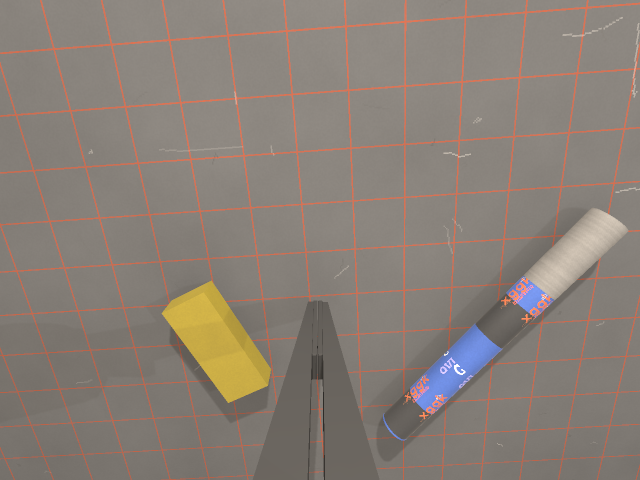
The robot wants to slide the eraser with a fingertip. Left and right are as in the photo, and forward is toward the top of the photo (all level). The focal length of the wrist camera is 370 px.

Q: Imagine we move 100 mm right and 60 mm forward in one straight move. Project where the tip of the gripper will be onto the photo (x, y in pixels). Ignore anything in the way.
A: [558, 183]

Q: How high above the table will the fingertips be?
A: 8 mm

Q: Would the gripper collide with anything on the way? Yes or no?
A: No

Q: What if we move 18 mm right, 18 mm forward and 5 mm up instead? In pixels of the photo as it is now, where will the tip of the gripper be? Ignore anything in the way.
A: [359, 281]

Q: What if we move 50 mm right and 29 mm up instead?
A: [445, 348]
